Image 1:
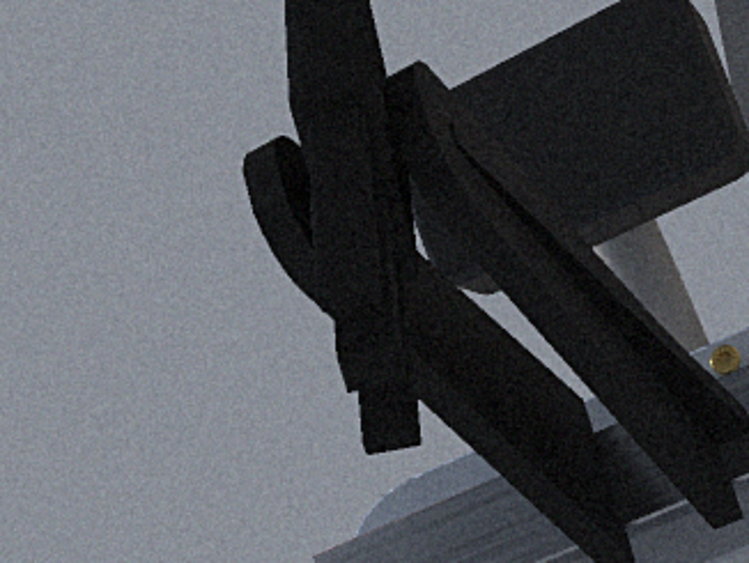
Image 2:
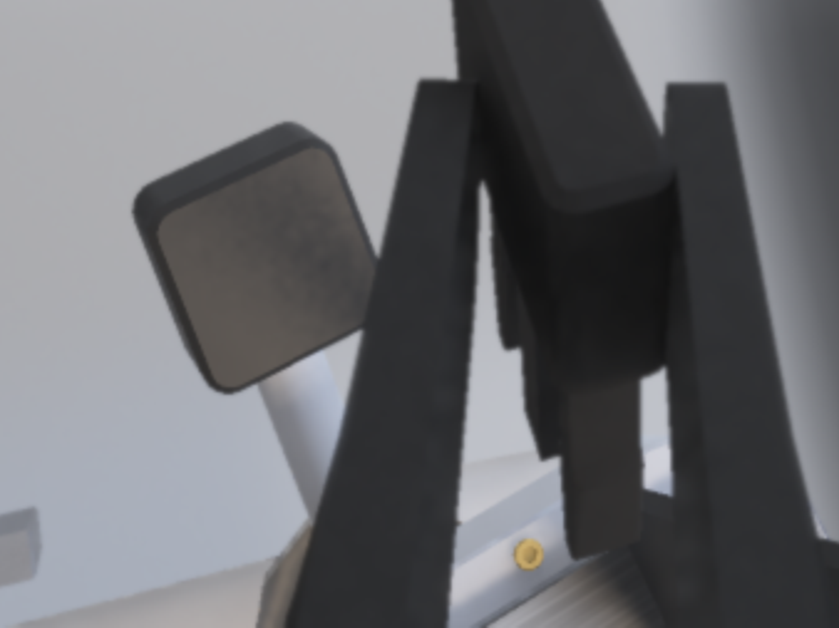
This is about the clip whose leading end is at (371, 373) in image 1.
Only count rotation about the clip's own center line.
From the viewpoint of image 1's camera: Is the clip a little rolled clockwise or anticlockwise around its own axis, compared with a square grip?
clockwise

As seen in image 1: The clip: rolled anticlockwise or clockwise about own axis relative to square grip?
clockwise

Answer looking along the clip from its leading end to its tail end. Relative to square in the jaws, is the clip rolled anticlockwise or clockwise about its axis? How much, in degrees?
clockwise, 18 deg

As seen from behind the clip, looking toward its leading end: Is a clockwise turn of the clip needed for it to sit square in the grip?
yes
